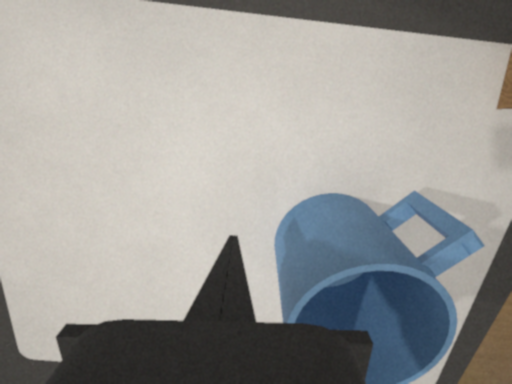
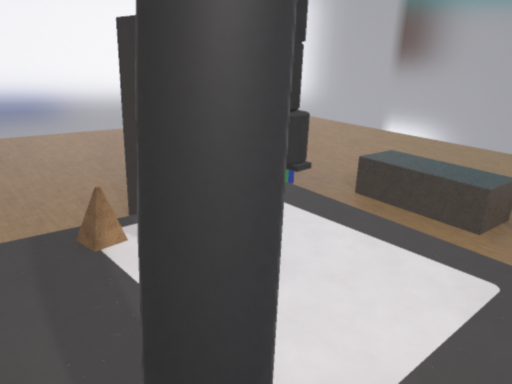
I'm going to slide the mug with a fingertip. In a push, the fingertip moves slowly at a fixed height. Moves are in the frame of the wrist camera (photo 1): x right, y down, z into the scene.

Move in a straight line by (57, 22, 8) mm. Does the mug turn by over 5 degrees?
No
